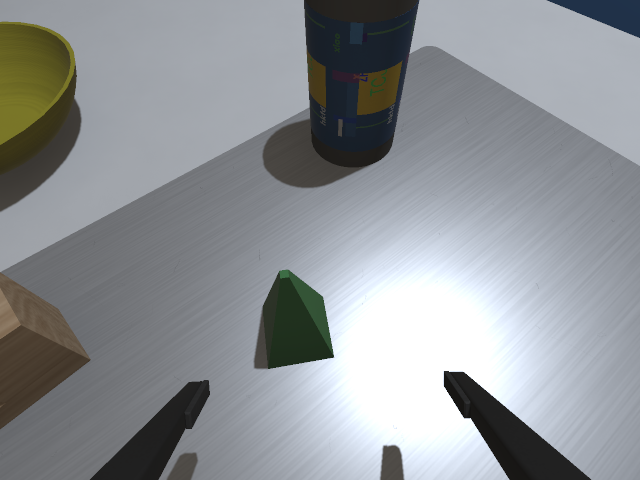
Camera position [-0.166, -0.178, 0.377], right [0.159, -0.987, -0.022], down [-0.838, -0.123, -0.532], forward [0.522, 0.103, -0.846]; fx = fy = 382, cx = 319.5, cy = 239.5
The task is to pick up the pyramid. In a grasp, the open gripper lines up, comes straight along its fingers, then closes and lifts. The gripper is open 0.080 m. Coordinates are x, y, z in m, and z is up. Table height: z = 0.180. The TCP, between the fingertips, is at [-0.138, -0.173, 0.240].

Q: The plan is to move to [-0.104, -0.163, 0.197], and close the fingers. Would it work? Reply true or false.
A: true

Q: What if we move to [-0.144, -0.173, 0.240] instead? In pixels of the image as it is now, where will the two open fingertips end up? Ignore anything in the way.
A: [204, 404] and [443, 395]

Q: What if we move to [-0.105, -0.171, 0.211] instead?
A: [246, 322] and [423, 315]

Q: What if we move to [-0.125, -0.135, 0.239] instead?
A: [125, 334] and [338, 326]

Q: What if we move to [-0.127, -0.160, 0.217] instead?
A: [203, 365] and [397, 357]

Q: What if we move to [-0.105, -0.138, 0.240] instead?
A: [150, 286] and [351, 278]

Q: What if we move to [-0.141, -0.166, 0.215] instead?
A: [208, 405] and [409, 397]
